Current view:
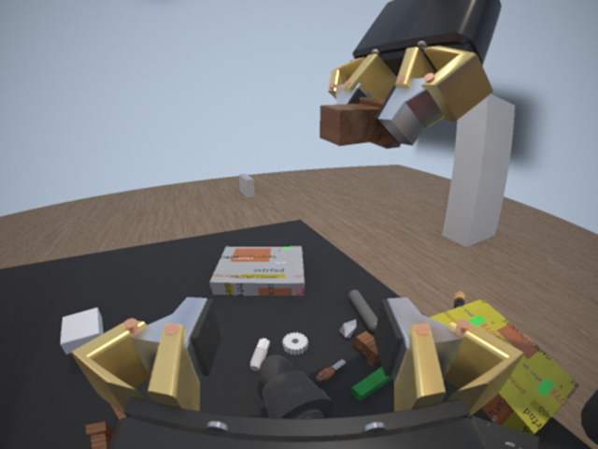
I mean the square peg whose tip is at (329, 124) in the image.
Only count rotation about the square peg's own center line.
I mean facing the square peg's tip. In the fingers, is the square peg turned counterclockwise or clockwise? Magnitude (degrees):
Clockwise, 9°
